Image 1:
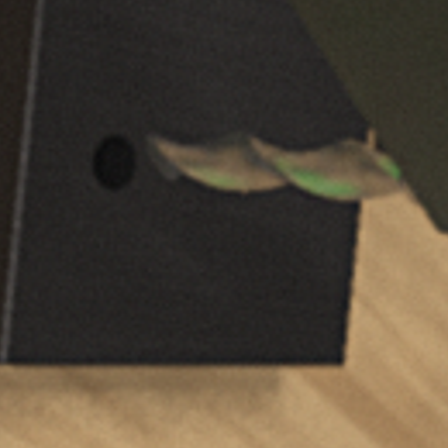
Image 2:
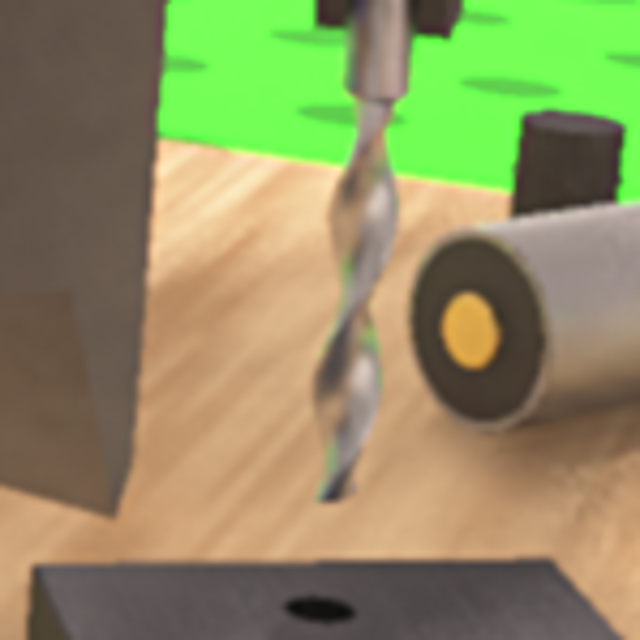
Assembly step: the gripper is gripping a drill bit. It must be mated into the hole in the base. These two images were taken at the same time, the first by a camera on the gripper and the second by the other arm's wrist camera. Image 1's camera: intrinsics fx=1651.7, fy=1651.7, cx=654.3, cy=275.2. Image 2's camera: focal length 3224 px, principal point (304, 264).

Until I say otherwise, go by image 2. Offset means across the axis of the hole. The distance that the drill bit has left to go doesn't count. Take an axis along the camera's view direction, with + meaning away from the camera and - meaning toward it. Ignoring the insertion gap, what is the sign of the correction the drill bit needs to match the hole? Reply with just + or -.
-
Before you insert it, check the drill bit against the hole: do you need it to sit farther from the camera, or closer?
Closer
